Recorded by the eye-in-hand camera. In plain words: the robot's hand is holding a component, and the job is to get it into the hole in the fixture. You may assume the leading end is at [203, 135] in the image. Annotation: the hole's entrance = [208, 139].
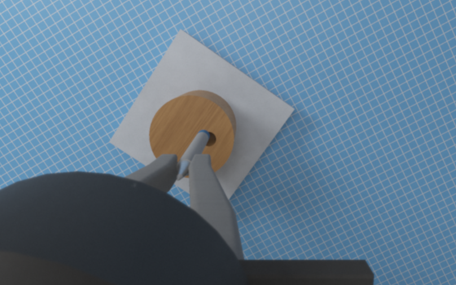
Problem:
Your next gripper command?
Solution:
Move the component 2.0 mm to the left and 12.5 mm toward the bottom of the picture. Then guide it straight in.
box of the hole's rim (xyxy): [201, 131, 216, 146]
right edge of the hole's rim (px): [216, 139]
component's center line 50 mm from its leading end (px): [192, 155]
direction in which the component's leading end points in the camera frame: [0.00, -0.19, 0.98]
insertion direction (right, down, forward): [0.01, -0.19, 0.98]
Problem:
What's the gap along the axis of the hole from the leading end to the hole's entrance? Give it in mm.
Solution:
Hard to tell when looking along the axis: probably 30 to 58 mm. A look from the side would settle it.
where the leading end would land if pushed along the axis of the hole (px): [210, 124]
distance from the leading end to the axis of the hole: 12.6 mm
